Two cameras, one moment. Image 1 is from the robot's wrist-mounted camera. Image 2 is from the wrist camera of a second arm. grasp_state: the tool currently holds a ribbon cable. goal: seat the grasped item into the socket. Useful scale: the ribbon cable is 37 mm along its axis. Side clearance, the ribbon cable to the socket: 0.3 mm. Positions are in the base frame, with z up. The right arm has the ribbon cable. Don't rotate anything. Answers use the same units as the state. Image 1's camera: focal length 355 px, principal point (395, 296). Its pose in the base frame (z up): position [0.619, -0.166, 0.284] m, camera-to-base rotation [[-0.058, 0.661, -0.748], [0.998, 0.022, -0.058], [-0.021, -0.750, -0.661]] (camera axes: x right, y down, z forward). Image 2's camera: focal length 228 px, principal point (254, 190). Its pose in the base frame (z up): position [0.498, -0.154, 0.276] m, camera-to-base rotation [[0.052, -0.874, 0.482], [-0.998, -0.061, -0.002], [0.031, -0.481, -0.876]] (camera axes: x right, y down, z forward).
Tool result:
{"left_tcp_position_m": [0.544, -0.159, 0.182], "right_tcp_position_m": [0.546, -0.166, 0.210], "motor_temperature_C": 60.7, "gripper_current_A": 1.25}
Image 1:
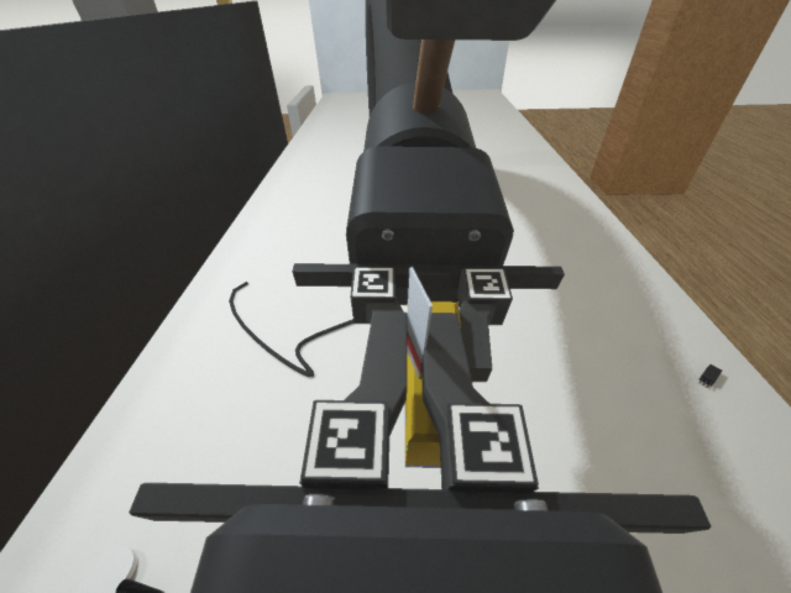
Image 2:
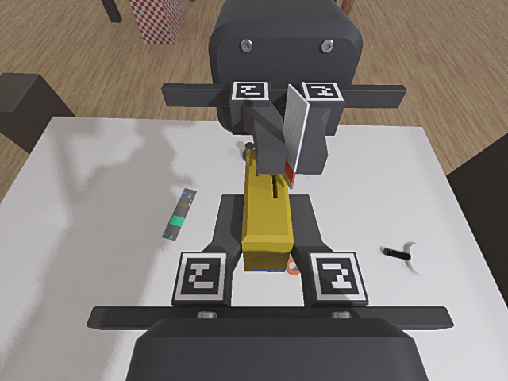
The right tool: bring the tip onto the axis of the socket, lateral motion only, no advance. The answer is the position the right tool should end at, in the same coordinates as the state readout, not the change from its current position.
[0.544, -0.162, 0.210]
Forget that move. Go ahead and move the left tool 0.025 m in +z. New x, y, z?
[0.544, -0.159, 0.207]
